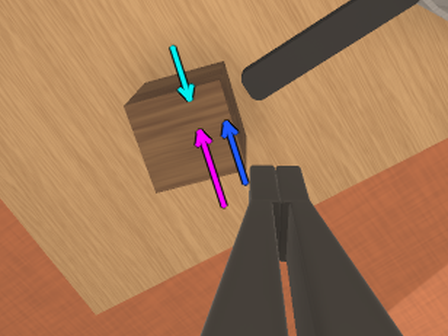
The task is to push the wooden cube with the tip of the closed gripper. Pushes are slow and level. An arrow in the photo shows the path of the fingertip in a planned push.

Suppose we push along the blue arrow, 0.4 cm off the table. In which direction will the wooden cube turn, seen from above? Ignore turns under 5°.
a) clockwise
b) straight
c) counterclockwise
c
